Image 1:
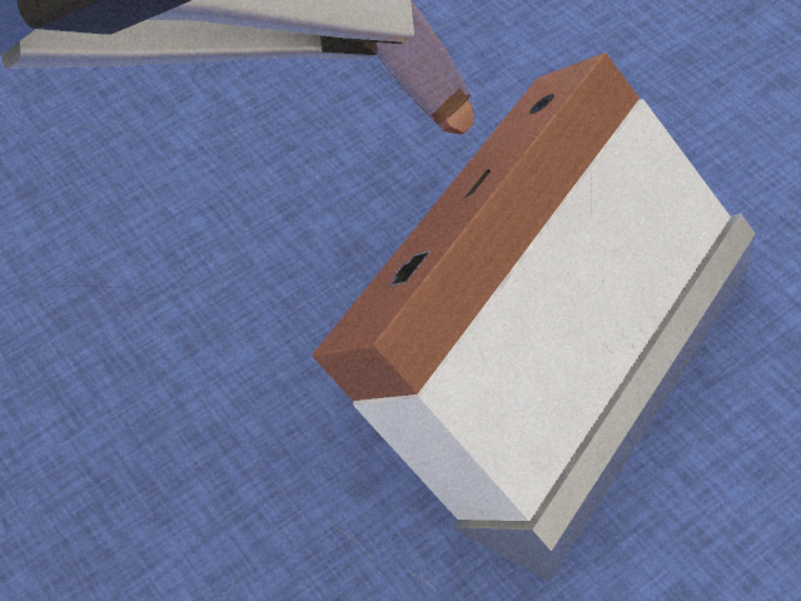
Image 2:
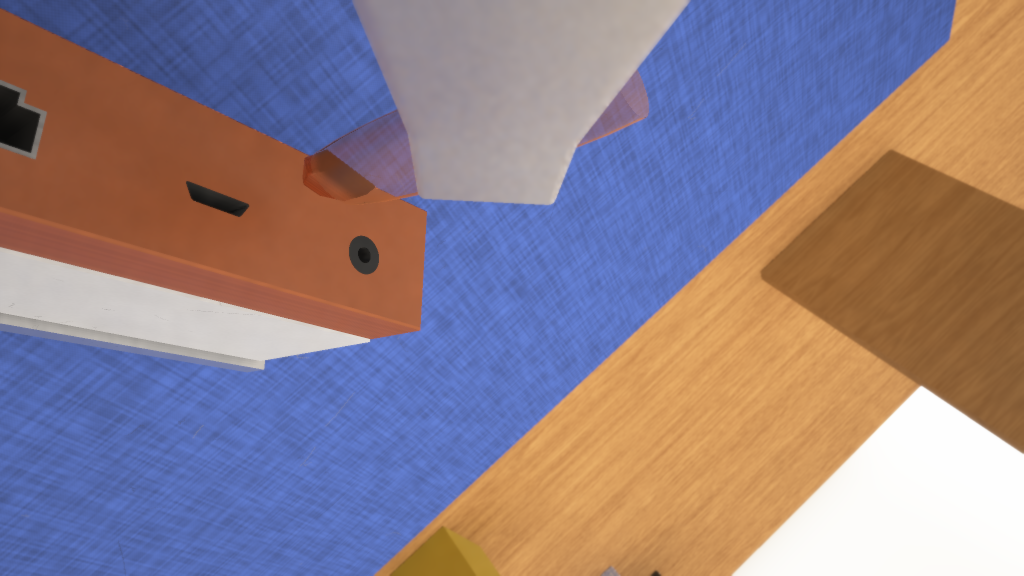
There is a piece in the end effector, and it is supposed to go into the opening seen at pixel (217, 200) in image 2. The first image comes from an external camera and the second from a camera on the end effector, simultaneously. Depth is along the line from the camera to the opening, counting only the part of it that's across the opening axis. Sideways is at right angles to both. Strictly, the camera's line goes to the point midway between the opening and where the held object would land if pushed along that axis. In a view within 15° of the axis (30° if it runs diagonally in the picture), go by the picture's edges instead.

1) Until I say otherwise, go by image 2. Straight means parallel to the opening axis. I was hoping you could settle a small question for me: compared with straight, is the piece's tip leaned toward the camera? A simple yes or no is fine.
Yes

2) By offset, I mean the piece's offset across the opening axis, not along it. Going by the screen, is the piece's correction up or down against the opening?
The correction is up on the screen.

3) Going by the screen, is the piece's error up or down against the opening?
The error is down on the screen.

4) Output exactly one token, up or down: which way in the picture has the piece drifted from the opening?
down

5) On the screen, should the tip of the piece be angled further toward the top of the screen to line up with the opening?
No

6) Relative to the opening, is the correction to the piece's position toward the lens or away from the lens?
Toward the lens

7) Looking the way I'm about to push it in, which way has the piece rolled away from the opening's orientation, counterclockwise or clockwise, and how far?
Clockwise, 10°.

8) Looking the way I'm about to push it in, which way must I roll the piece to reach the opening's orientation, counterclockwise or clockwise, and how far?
Counterclockwise, 10°.

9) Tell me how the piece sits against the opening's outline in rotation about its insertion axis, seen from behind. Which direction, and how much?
Clockwise, 10 degrees
